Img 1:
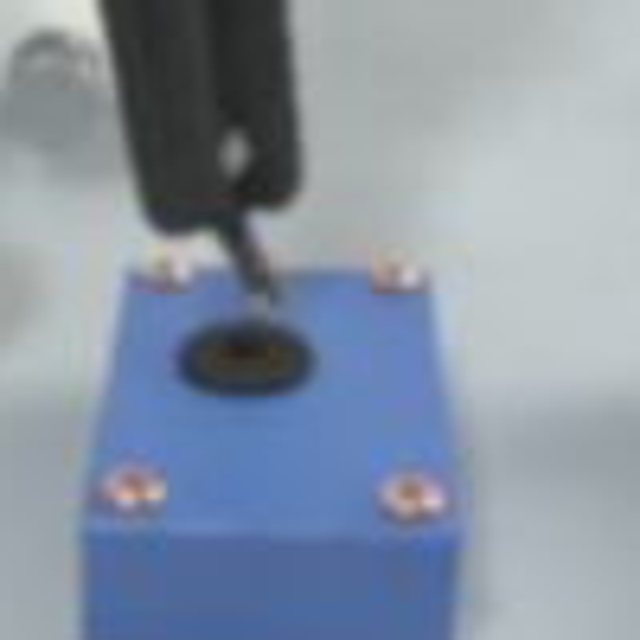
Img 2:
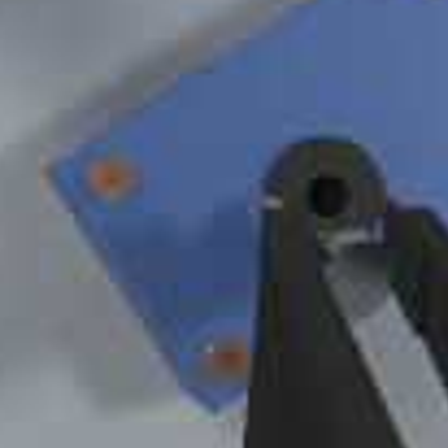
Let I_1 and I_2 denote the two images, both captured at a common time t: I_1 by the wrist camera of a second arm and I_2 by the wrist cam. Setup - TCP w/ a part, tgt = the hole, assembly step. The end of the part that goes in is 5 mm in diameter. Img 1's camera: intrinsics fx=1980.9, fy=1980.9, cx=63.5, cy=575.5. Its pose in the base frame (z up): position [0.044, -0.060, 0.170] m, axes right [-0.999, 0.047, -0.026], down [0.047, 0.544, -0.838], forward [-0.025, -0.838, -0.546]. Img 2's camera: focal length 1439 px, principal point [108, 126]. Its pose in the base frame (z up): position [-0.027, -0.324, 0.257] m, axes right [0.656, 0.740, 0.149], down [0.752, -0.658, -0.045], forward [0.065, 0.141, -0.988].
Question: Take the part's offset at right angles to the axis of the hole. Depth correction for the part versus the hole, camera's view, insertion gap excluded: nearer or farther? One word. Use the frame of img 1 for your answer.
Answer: nearer
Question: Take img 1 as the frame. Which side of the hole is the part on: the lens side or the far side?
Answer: the far side
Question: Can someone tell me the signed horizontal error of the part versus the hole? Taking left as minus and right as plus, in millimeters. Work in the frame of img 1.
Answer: +3.4 mm
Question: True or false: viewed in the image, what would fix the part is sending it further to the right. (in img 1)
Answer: False
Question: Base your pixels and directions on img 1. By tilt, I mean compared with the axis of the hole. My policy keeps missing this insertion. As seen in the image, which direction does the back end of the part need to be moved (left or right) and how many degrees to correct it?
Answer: Right, 27 degrees
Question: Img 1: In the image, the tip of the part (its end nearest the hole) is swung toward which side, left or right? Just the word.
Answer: right
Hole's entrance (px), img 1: [245, 350]
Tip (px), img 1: [274, 307]
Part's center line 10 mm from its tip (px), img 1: [239, 242]
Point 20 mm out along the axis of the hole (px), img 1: [249, 197]
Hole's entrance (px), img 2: [327, 196]
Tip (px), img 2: [266, 211]
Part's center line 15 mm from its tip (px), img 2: [322, 255]
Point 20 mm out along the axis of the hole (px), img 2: [374, 196]
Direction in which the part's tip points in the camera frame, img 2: [-0.40, -0.33, 0.86]
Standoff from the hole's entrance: 1.5 mm
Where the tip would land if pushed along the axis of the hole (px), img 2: [263, 211]
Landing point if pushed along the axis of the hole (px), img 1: [273, 318]
